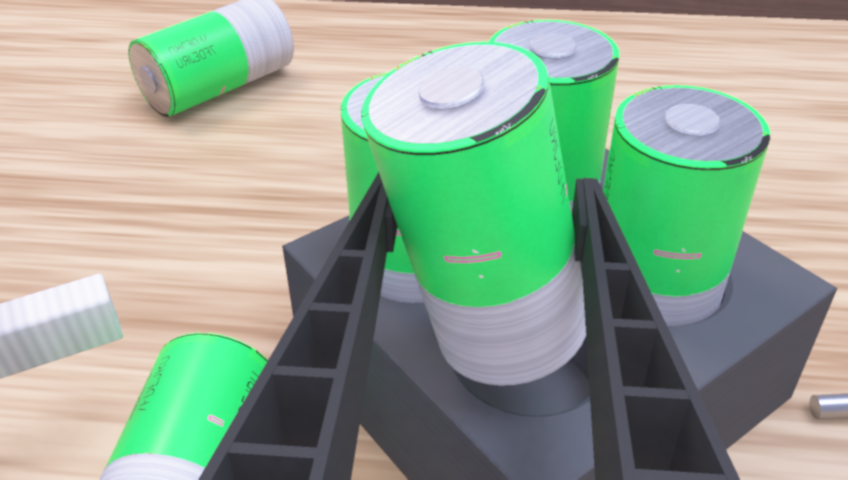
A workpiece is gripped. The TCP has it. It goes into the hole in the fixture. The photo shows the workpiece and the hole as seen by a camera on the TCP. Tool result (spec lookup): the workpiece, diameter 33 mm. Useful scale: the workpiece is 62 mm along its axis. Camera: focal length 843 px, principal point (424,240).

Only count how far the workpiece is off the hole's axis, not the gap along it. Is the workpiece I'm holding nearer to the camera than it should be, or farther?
It's nearer than it should be.
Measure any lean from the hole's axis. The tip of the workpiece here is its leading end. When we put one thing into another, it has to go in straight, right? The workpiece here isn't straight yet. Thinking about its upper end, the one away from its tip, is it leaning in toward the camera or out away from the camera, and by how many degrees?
In toward the camera, 3 degrees.
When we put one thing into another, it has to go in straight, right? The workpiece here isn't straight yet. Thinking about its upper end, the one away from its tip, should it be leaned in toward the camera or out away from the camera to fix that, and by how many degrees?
Out away from the camera, 3 degrees.
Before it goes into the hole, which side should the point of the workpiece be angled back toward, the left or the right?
It should be angled back toward the left.
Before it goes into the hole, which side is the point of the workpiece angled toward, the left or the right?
It's angled toward the right.
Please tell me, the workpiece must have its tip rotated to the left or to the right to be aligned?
To the left.
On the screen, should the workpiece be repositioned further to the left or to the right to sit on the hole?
It should be repositioned further to the right.
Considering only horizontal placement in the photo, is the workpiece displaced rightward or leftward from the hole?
It's displaced leftward.
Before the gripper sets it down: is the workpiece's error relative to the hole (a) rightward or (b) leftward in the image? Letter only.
b
